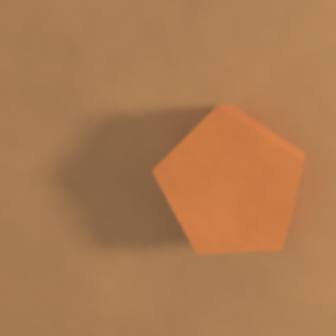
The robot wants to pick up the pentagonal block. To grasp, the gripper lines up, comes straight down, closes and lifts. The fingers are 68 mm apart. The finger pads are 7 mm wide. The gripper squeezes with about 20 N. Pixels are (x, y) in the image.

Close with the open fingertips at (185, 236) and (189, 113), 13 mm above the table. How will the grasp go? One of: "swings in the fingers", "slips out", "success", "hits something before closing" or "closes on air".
slips out
